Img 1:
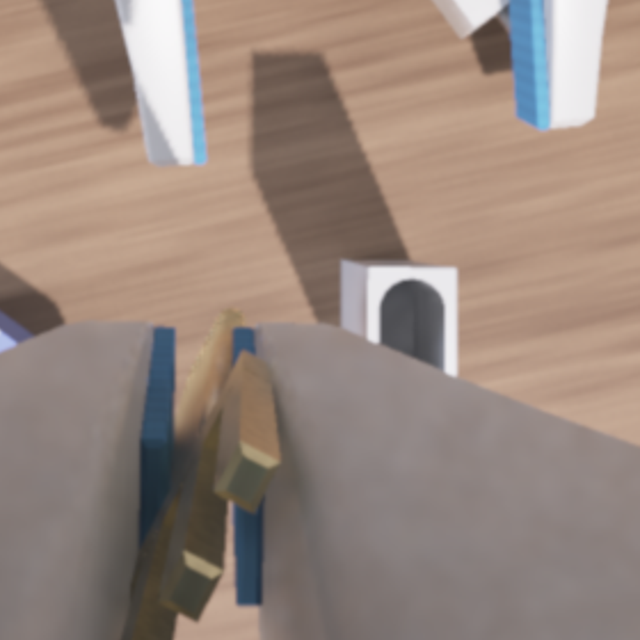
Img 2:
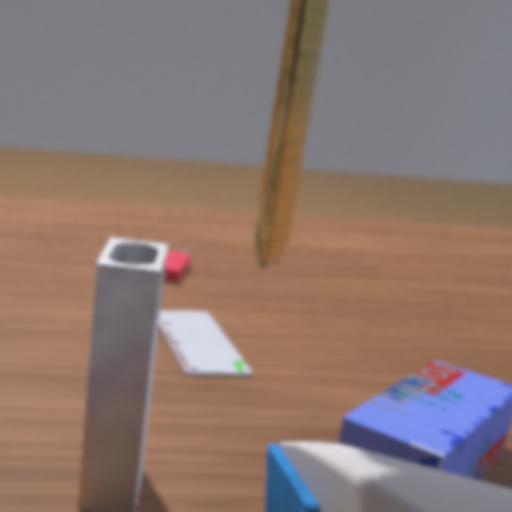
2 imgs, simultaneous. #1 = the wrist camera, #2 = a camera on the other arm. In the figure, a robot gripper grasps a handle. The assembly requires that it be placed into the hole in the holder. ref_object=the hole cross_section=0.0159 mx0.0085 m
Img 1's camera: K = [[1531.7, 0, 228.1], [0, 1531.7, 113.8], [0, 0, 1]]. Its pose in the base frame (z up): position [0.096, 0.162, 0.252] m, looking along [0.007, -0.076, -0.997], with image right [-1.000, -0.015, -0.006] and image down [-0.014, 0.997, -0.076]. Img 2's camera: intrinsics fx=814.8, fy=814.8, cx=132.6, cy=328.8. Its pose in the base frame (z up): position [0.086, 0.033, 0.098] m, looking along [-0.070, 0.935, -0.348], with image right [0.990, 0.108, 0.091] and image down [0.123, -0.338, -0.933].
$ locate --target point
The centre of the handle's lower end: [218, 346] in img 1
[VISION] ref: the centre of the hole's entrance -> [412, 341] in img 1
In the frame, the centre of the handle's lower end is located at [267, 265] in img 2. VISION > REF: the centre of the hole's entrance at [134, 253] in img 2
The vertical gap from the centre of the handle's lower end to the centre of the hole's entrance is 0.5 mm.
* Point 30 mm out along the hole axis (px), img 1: [444, 362]
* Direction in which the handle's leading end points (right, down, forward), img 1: [0.01, 0.05, 1.00]
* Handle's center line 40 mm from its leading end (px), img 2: [305, 29]
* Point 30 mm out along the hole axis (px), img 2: [150, 81]
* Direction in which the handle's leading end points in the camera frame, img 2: [-0.10, 0.94, 0.32]
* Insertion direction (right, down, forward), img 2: [-0.09, 0.93, 0.35]
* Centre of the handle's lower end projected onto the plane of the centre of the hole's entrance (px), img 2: [267, 267]
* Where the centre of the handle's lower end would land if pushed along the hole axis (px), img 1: [218, 345]
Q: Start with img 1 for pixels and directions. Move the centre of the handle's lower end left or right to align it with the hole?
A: Right
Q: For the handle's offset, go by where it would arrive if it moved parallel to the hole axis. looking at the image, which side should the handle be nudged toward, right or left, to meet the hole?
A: right
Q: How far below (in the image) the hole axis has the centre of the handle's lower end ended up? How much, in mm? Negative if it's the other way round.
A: +0.5
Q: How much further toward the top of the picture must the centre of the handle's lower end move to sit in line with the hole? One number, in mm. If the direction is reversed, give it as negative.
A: +0.5
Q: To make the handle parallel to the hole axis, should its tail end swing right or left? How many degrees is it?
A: 0°
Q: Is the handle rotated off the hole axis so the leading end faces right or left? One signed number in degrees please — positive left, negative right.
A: 0
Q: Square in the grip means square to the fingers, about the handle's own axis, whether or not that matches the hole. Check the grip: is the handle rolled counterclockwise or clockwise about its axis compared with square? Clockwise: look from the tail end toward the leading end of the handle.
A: Clockwise
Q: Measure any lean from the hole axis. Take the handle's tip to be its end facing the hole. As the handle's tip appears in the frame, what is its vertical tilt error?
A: Tip tilted up
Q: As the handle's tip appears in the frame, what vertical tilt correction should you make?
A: Tip tilted down
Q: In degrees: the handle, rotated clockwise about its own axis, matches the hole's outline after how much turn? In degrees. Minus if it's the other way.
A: -27
